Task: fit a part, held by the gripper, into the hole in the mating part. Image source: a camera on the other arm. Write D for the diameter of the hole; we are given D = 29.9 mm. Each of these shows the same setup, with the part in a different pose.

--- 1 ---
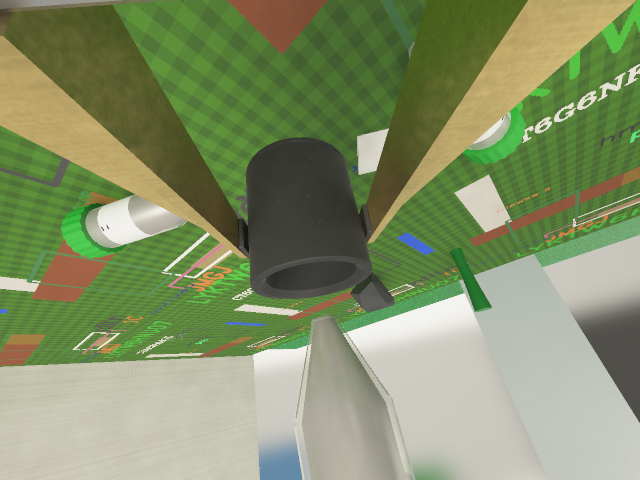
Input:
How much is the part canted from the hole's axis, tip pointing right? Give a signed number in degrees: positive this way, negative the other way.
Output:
-4
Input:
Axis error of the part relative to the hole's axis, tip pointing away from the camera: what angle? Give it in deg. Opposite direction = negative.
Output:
-6
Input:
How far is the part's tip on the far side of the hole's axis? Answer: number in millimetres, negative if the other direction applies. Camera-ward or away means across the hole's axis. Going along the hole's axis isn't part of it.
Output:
+2.4
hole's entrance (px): (312, 281)
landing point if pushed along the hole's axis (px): (317, 283)
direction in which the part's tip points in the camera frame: [-0.22, -0.91, 0.34]
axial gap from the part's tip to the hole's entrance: 11.1 mm

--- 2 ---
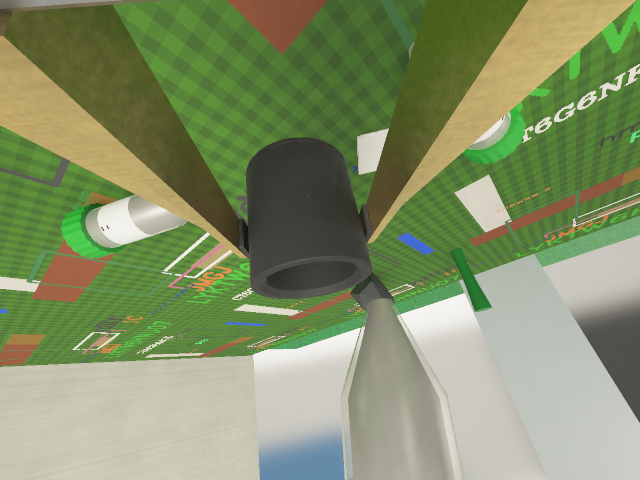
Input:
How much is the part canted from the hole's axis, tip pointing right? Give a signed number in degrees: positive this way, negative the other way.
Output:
+7
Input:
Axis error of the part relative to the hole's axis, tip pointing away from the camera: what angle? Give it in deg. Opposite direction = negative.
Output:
-1
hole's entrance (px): (312, 281)
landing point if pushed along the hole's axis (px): (372, 272)
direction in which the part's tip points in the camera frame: [-0.03, -0.91, 0.42]
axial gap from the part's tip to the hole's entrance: 9.4 mm

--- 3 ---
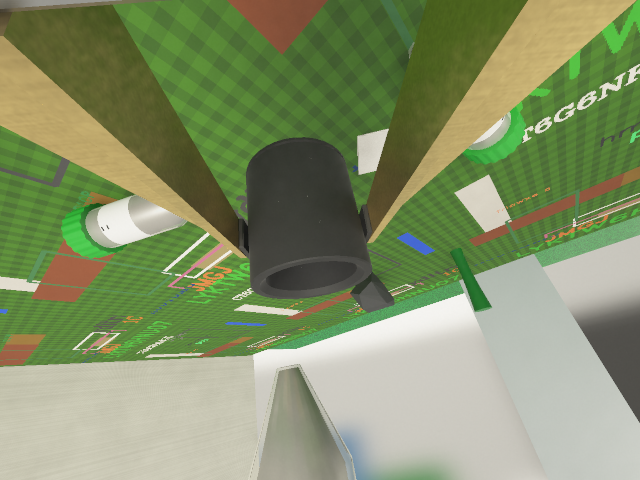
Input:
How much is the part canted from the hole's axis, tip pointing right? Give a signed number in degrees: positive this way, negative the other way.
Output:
-2
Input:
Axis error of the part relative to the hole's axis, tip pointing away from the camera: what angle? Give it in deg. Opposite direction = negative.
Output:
-1
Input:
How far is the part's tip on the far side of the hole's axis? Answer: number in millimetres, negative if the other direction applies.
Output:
+8.3
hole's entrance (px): (312, 281)
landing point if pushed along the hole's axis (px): (281, 293)
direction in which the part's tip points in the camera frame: [-0.18, -0.89, 0.42]
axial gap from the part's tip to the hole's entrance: 23.1 mm

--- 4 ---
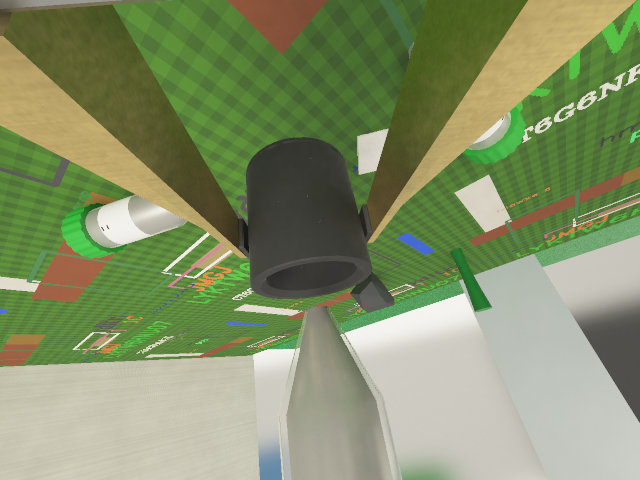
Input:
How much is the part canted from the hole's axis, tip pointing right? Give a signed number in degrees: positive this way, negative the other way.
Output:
0
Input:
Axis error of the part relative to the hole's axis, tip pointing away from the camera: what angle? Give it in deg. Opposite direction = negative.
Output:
0
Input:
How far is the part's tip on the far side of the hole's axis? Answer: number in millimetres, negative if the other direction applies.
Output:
0.0
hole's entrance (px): (312, 281)
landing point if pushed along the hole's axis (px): (312, 281)
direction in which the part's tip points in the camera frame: [-0.15, -0.89, 0.44]
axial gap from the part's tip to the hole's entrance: 8.8 mm

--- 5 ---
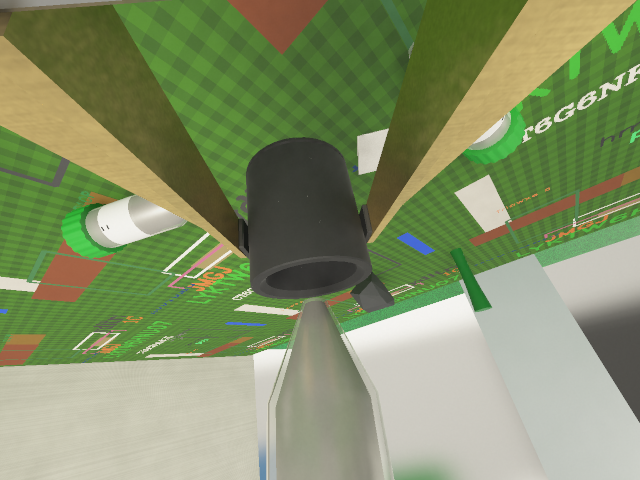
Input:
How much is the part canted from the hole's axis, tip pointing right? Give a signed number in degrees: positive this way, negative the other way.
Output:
+3
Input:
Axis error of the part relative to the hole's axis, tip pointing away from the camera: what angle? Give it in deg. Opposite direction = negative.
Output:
+5
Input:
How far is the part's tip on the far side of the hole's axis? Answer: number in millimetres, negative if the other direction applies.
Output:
-2.3
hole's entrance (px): (312, 281)
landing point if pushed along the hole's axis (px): (311, 279)
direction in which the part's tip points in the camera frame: [-0.10, -0.85, 0.51]
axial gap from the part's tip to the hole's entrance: 6.9 mm
